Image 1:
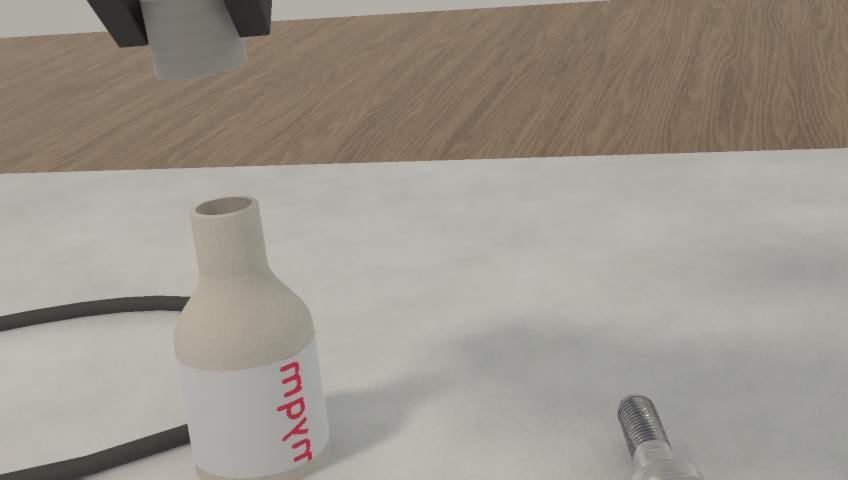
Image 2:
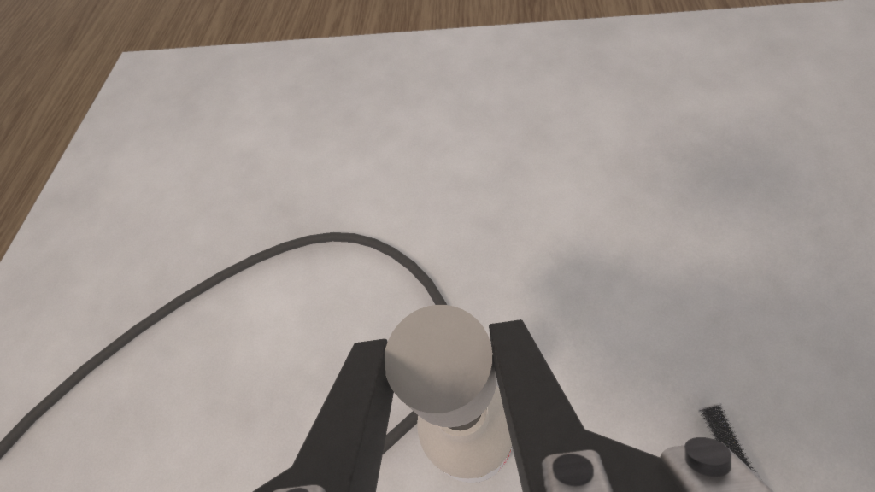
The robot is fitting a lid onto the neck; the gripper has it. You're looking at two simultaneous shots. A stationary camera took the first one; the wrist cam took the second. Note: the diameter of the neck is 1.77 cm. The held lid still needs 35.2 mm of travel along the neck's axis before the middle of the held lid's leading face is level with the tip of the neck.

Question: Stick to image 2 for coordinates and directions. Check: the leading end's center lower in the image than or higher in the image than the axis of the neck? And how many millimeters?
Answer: 0.0 mm
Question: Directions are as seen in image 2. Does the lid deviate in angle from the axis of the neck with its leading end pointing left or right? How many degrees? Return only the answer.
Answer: 3° right
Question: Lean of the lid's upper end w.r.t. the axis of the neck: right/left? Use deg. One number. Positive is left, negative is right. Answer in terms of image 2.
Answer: +3
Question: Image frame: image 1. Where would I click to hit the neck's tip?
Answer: (223, 205)
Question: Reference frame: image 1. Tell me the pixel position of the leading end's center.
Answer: (202, 69)
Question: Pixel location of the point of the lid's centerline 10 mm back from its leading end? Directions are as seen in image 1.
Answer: (194, 28)
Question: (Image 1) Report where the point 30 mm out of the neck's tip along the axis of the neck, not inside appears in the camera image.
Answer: (205, 89)
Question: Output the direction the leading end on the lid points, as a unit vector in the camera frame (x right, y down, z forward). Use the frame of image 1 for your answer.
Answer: [0.15, 0.94, 0.32]
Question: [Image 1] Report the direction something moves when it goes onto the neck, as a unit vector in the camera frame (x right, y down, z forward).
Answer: [0.10, 0.94, 0.32]
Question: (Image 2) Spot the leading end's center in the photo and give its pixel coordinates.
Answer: (449, 377)
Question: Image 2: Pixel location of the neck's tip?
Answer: (459, 405)
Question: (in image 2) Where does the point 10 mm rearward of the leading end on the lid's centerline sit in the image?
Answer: (443, 367)
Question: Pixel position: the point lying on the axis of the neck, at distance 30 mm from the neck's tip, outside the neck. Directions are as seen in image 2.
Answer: (451, 382)
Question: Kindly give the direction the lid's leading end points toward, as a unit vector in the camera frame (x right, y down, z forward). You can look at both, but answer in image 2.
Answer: [0.15, 0.49, 0.86]
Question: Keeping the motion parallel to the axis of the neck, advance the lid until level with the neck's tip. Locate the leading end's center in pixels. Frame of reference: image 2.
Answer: (459, 405)
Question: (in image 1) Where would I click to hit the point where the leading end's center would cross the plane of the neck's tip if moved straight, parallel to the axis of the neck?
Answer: (223, 205)
